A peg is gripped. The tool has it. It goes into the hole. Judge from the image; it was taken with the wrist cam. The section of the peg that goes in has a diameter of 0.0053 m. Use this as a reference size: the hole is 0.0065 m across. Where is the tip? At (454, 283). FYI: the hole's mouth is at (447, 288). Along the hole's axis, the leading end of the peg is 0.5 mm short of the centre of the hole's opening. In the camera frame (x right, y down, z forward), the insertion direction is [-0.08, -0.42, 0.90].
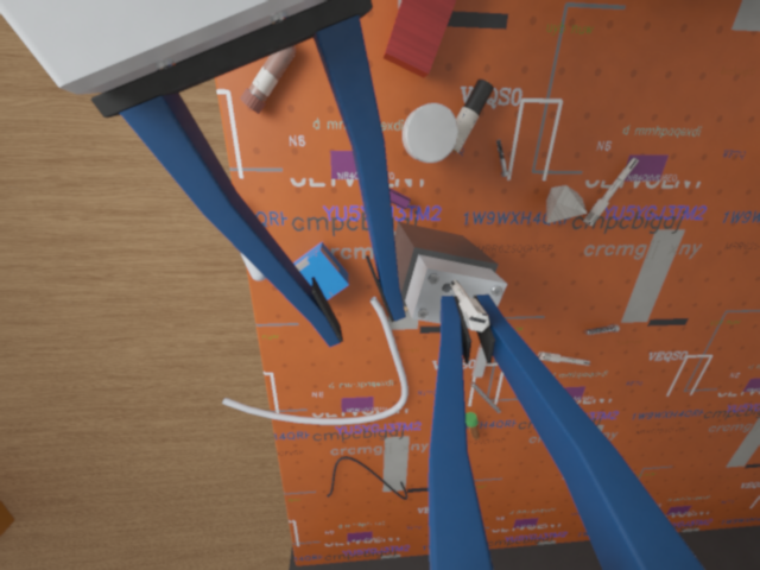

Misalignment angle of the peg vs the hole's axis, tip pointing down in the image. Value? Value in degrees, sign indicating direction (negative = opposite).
+7
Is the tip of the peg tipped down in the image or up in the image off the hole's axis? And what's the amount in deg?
7° down
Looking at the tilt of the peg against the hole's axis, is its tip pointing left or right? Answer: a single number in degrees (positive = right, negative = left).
+7
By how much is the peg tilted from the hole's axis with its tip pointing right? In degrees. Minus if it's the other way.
+7
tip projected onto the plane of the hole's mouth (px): (454, 283)
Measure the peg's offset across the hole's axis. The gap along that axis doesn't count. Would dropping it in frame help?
Yes
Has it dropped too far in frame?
No
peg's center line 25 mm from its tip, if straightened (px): (468, 301)
